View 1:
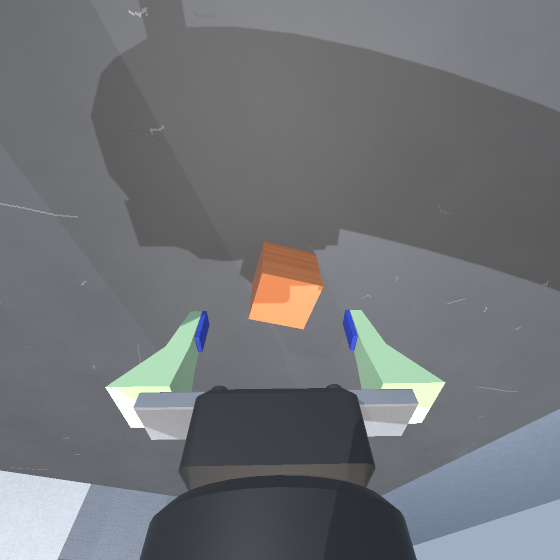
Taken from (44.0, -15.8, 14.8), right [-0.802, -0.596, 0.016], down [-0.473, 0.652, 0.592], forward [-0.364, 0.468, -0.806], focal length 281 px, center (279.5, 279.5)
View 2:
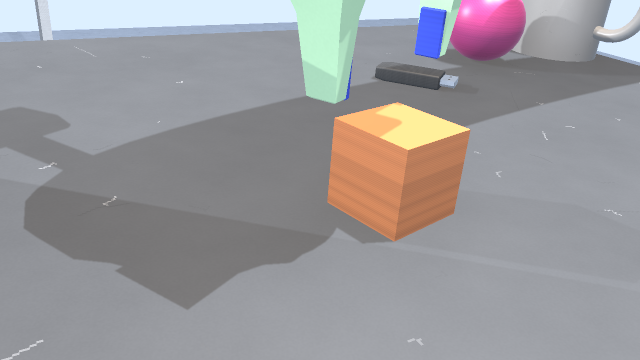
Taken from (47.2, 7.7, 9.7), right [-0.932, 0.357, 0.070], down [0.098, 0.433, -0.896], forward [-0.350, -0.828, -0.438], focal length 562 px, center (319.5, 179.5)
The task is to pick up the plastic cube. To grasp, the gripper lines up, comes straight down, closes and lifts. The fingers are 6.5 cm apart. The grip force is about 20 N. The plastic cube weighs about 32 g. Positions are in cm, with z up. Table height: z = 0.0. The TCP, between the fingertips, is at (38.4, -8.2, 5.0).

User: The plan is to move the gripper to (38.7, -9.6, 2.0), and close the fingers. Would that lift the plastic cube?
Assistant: No.

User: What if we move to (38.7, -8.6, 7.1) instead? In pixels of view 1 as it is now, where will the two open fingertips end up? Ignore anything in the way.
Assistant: (198, 344) and (357, 342)

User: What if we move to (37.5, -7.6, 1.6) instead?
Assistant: (228, 290) and (337, 289)

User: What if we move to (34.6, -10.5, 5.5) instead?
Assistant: (302, 330) and (438, 329)
